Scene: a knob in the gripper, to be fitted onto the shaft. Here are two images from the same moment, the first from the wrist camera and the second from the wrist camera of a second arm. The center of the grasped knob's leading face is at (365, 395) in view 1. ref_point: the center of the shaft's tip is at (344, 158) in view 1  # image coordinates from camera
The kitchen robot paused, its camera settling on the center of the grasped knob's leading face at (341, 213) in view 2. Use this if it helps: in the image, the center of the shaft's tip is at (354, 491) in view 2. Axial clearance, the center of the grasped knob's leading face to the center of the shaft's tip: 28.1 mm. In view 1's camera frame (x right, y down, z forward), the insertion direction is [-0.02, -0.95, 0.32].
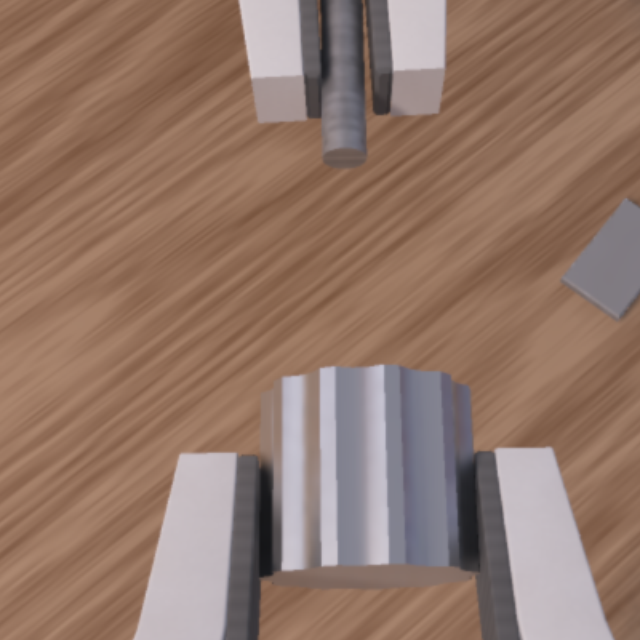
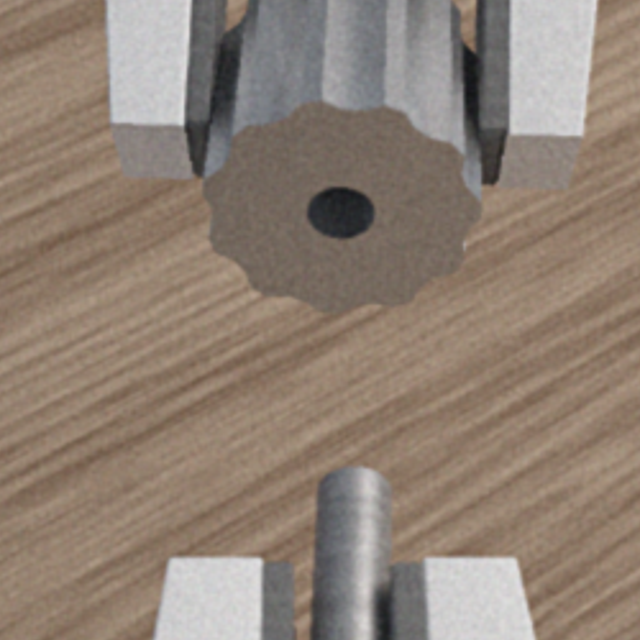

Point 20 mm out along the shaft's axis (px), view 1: (348, 324)
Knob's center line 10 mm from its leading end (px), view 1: (367, 489)
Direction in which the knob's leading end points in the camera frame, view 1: [-0.02, -0.95, 0.32]
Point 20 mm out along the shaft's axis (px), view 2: (360, 288)
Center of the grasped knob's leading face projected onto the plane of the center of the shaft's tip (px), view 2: (329, 486)
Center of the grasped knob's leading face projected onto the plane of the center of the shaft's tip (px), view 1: (359, 156)
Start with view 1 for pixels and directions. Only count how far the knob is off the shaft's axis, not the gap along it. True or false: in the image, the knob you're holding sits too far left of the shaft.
False
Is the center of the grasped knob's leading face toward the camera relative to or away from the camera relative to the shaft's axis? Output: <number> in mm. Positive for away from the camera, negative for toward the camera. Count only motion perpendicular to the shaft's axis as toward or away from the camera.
-0.4
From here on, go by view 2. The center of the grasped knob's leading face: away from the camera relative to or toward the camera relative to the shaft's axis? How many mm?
Toward, 0.4 mm
